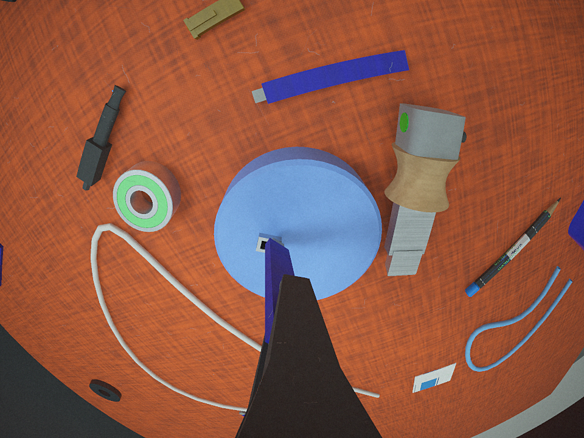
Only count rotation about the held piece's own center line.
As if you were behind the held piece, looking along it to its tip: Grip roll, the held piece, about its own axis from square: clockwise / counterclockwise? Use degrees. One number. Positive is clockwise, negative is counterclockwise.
21
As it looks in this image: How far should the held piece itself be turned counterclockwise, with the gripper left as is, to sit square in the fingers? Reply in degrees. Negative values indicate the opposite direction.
21
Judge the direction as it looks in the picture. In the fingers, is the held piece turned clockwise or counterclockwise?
clockwise
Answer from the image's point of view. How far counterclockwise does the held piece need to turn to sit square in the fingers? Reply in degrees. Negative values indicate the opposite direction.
21
